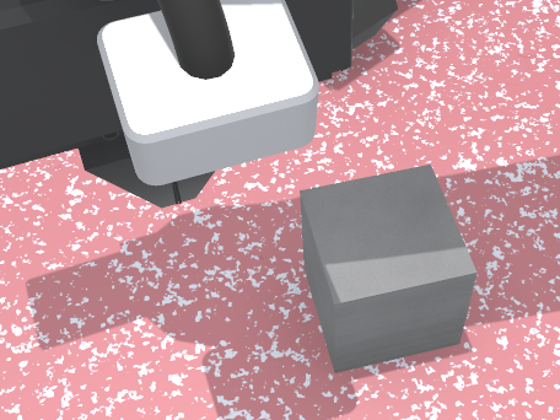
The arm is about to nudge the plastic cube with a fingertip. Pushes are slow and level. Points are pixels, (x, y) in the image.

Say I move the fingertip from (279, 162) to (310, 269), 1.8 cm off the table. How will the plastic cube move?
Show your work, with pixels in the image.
In the image, it goes mostly down.
The center of mass is at (382, 269). Projected to the push's height, it's at (381, 281).
The push's line passes left of the center of mass.
Pushing down, left of the center of mass, turns it counterclockwise.
Answer: It slides, and turns counterclockwise by about 15° (seen from above).
